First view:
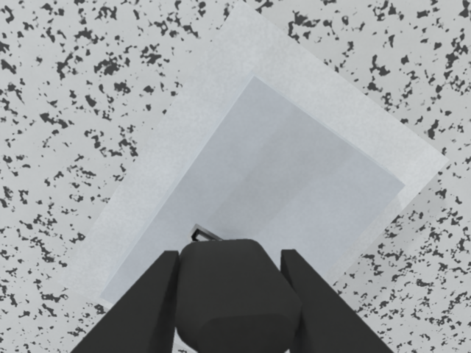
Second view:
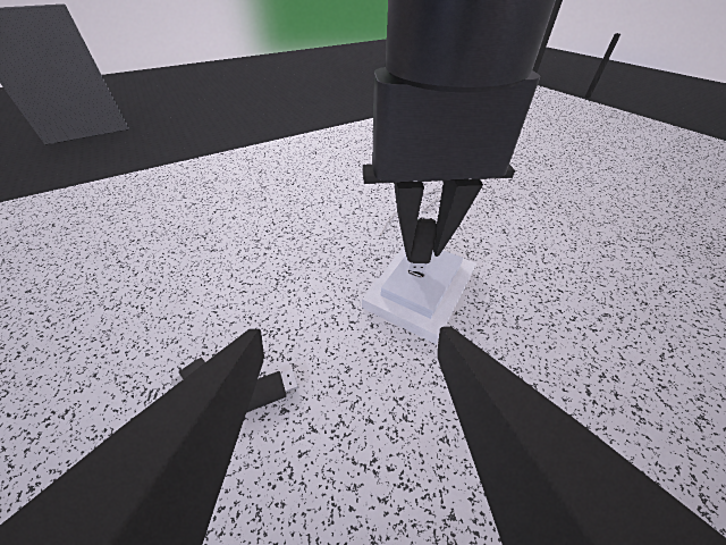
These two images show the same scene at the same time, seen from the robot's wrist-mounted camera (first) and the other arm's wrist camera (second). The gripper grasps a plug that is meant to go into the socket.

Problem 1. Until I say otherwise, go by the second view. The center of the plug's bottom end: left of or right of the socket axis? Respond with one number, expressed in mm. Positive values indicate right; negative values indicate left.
0.5

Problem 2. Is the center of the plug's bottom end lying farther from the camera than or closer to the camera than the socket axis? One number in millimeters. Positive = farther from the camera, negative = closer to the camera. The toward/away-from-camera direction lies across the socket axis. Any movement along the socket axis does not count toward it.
1.6

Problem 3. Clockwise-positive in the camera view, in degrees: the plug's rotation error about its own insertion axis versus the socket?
-35°

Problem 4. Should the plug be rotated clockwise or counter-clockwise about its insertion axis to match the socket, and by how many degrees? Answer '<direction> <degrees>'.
clockwise 35

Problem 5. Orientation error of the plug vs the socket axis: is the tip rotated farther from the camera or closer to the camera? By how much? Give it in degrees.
17 deg closer

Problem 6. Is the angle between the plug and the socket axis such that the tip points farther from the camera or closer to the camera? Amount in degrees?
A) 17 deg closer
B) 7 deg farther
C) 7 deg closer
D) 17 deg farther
A
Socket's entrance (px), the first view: [215, 248]
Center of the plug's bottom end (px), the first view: [218, 248]
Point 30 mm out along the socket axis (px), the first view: [211, 333]
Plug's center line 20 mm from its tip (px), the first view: [227, 274]
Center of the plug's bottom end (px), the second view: [416, 270]
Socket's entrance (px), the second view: [415, 273]
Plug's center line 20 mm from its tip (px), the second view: [421, 249]
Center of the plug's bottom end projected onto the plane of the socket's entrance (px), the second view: [416, 272]
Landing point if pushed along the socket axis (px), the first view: [219, 243]

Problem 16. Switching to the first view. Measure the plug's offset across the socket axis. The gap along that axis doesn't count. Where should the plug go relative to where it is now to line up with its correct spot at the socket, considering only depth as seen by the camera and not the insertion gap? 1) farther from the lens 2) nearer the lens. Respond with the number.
1

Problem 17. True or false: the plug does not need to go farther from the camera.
False
